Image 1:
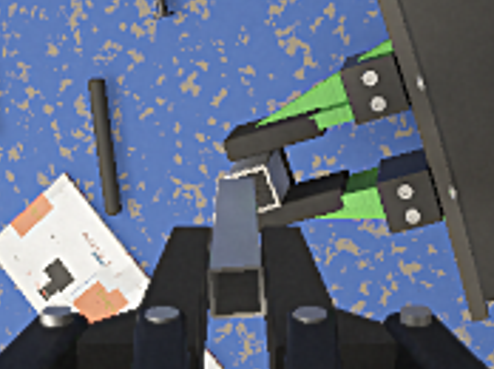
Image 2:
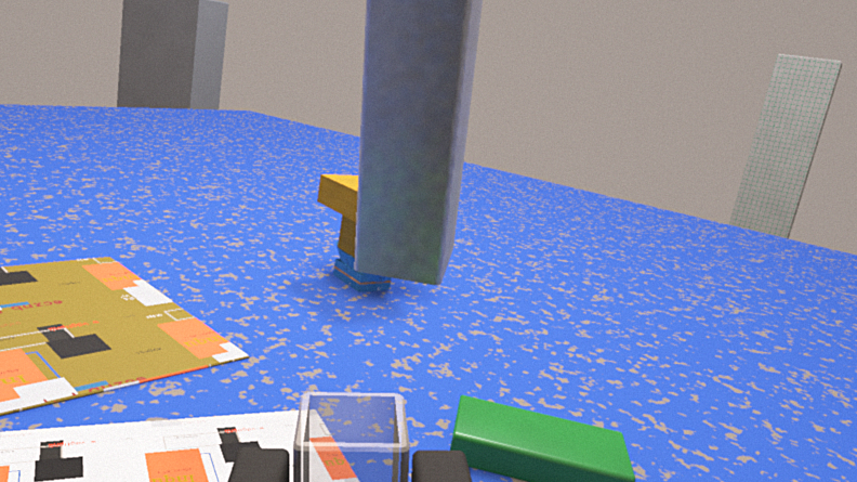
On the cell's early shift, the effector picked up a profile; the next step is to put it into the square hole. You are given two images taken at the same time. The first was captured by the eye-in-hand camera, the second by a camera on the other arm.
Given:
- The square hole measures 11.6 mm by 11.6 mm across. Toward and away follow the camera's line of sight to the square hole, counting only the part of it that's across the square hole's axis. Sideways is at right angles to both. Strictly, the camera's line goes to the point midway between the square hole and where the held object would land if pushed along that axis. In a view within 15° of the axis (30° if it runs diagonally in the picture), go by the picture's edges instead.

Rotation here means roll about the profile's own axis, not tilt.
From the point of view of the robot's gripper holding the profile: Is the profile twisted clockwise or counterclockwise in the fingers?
Counterclockwise
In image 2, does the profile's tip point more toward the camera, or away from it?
Away
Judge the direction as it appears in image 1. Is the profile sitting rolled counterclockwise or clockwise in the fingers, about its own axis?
Counterclockwise
